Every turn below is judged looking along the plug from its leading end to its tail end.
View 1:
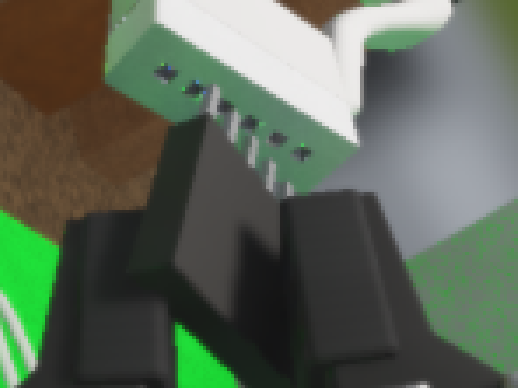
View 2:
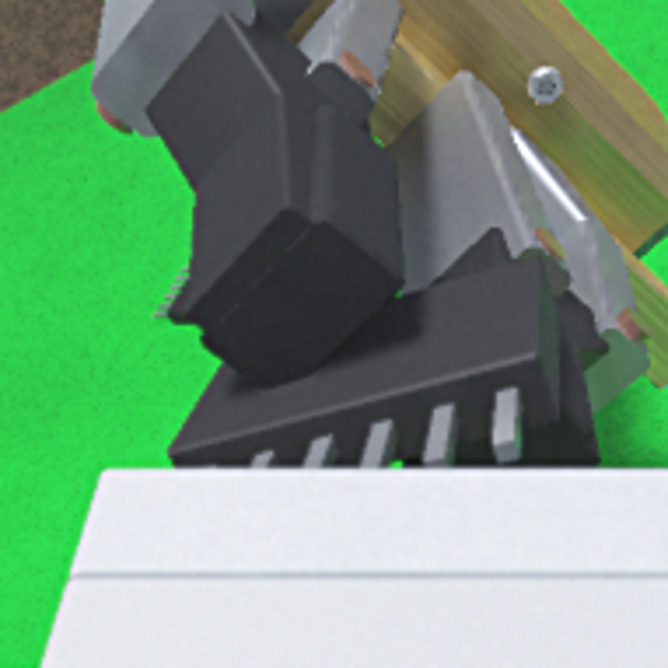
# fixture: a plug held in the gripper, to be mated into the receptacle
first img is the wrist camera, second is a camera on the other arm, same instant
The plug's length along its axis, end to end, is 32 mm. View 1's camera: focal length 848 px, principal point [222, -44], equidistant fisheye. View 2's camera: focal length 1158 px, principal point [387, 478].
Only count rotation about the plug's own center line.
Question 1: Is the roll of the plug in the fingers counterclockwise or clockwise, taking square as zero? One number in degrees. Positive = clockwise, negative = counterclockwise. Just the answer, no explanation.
28
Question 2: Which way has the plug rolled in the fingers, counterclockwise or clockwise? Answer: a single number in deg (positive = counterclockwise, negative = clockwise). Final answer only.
-28
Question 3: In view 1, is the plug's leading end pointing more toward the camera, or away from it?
away
